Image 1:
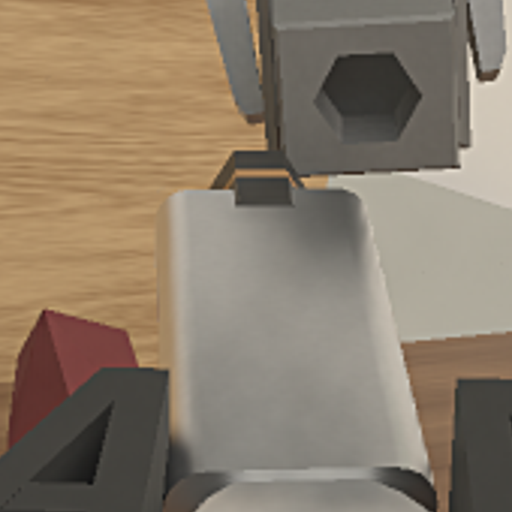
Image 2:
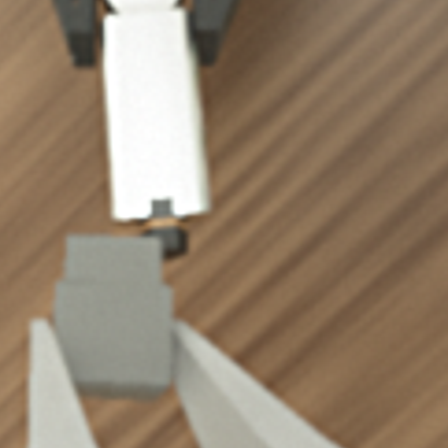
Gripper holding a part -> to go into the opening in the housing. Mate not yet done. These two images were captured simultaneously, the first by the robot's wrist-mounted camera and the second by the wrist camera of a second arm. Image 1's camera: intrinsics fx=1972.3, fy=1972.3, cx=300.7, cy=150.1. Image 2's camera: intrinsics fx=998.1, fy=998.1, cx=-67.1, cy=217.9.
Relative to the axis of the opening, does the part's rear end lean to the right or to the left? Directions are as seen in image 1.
Right

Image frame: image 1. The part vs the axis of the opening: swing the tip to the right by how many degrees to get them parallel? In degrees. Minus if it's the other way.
+4.5
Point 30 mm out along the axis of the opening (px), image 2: (114, 75)

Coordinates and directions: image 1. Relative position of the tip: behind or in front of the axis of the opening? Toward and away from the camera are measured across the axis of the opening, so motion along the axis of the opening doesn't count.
Behind

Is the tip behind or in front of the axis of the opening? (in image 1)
Behind
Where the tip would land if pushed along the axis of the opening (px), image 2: (165, 257)
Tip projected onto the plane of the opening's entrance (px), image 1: (257, 184)
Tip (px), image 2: (165, 255)
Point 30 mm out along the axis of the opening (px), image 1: (382, 256)

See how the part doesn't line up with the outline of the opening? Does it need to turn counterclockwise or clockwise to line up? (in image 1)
counterclockwise

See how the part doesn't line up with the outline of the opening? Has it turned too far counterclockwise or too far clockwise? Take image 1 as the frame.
clockwise
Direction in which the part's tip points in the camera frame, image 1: [-0.08, -0.42, 0.90]
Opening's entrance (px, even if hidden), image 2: (111, 245)
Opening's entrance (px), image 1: (367, 98)
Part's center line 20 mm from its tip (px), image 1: (273, 308)

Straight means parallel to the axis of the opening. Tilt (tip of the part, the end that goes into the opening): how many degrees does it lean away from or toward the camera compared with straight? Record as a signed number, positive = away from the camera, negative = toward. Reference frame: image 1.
-3.3°
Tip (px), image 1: (257, 186)
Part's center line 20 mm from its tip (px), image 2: (156, 145)
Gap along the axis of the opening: 0 mm

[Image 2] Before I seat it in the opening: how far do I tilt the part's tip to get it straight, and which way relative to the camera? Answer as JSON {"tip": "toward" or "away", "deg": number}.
{"tip": "away", "deg": 3.2}

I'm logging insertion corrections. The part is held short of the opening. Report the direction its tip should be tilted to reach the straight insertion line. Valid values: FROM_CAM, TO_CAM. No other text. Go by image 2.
FROM_CAM
